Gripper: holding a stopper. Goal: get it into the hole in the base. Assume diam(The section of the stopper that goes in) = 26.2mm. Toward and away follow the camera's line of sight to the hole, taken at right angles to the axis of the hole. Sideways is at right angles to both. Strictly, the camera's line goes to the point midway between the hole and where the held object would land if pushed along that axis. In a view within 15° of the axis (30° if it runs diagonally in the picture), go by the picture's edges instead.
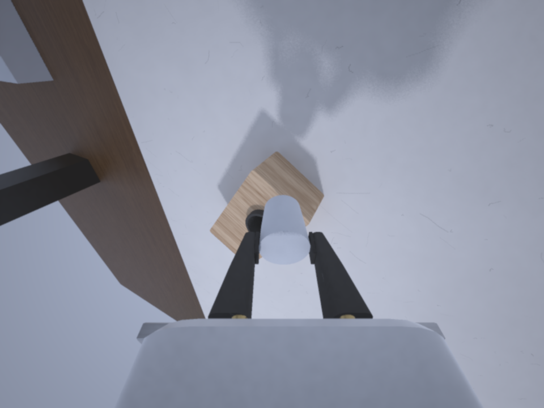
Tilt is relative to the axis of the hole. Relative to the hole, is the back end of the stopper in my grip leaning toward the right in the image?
Yes
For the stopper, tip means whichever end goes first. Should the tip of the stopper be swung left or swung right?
It should be swung right.
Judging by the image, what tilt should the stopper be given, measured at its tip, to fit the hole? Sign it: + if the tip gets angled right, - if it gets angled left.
24.5°
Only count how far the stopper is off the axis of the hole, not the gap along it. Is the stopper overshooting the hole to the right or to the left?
right
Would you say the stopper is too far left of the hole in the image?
No
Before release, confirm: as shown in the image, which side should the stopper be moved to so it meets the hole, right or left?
Left
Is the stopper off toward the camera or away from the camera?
toward the camera
